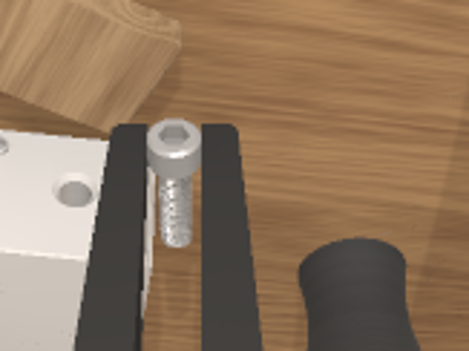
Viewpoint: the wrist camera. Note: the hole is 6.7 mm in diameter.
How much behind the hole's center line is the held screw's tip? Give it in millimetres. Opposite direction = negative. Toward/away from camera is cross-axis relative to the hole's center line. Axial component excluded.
-10

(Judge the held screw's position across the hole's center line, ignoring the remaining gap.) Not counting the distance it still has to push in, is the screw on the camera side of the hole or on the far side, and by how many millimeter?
On the camera side, 10 mm.

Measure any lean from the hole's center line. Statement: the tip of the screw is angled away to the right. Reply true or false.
true

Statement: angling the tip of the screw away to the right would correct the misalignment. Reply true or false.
false

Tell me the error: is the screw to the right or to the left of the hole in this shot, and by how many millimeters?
To the right, 21 millimeters

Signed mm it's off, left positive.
-21 mm

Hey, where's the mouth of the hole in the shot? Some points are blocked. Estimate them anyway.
[75, 189]

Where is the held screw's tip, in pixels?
[176, 236]

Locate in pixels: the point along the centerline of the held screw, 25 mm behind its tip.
[173, 144]

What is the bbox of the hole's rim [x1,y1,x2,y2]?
[58, 177, 92, 202]

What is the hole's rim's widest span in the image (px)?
34 px

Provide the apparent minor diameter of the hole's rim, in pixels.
25 px

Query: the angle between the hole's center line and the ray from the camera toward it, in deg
41°

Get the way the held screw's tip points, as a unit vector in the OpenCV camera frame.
[0.00, 0.72, 0.69]

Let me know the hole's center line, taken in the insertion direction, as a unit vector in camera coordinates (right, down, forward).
[-0.14, 0.71, 0.69]

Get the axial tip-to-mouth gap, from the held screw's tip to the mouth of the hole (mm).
2 mm

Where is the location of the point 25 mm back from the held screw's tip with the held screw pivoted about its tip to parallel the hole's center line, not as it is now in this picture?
[194, 145]

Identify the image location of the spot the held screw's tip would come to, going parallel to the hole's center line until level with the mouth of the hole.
[175, 243]
